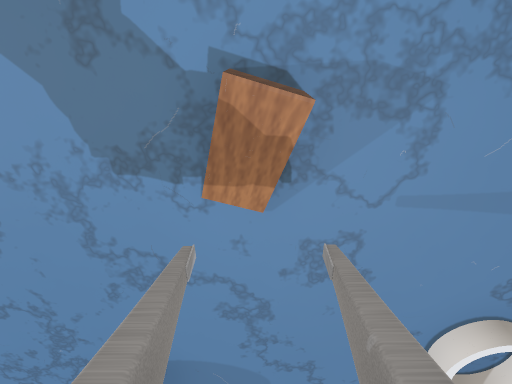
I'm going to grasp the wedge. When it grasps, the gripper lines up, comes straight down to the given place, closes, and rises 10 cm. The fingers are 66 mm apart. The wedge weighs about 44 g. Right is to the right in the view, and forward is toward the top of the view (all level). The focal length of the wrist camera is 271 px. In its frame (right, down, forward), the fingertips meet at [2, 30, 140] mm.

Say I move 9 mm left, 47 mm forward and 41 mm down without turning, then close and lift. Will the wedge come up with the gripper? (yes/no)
yes

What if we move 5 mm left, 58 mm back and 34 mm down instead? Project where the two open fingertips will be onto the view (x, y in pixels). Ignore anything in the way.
[205, 283] and [296, 282]

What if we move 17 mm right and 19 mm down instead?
[231, 229] and [345, 228]
